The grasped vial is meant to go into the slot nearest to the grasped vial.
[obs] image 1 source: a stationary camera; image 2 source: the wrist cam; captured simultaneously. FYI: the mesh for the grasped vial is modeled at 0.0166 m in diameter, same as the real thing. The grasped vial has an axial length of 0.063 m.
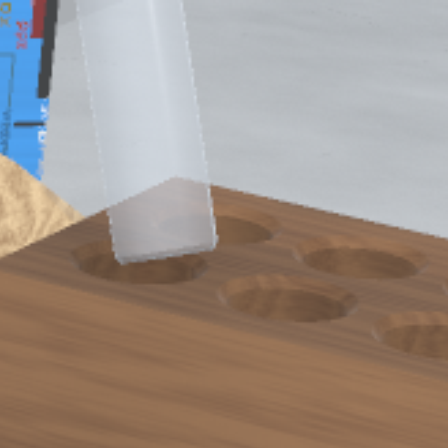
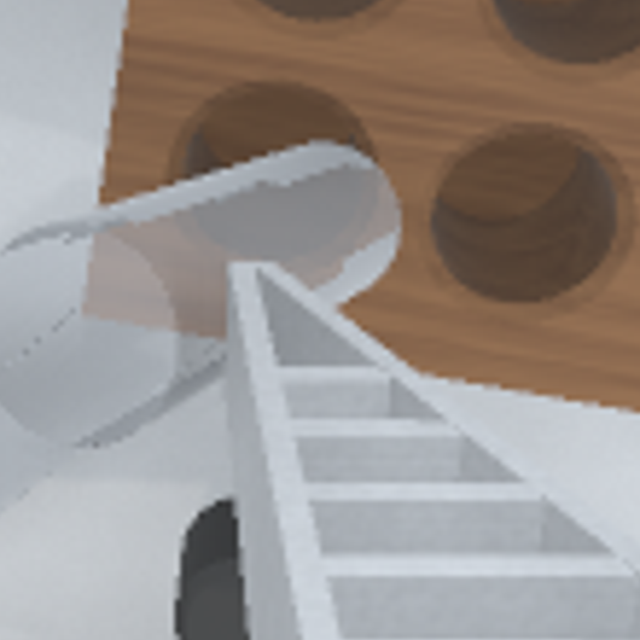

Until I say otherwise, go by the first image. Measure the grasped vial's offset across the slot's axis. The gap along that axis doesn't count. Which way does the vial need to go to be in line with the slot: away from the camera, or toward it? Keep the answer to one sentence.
It needs to go away from the camera.
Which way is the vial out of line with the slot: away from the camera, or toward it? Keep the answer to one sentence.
It is out of line toward the camera.
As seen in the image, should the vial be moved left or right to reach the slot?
Left
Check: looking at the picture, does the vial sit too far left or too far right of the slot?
Too far right
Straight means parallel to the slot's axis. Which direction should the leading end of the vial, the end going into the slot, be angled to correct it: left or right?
left
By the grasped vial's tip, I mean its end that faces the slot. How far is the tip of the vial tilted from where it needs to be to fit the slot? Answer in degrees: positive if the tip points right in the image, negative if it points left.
+13°
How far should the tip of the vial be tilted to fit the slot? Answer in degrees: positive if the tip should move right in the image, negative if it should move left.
-13°
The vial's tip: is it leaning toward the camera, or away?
toward
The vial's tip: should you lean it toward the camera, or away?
away
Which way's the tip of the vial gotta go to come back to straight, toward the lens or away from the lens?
Away
